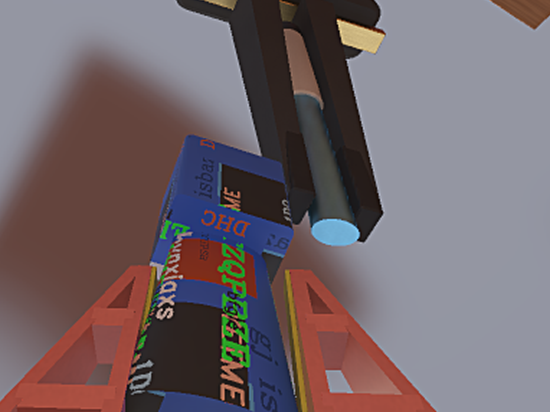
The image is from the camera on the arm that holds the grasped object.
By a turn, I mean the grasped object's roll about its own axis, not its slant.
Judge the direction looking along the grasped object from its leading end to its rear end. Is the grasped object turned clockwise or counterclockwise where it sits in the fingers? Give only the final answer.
counterclockwise
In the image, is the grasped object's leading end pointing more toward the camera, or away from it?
away
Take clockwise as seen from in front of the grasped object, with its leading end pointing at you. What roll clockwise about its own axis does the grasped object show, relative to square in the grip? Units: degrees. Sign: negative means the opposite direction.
-18
